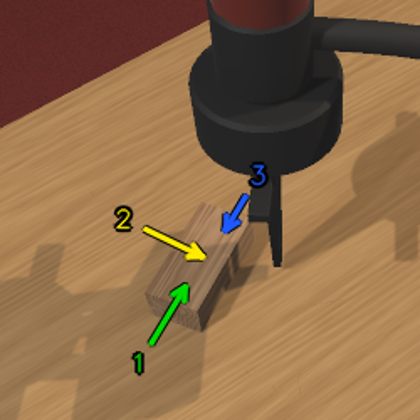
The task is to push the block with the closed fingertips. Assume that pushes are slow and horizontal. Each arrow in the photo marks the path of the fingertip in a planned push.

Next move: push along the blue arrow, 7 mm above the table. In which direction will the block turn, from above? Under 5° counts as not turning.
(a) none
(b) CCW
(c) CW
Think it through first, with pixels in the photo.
The push goes from (245, 196) to (225, 230).
In the photo, it goes mostly down.
The center of mass is at (201, 265). Projected to the push's height, it's at (202, 269).
The push's line passes through the center of mass.
Pushing down, through the center of mass, slides it with almost no turn.
Answer: a
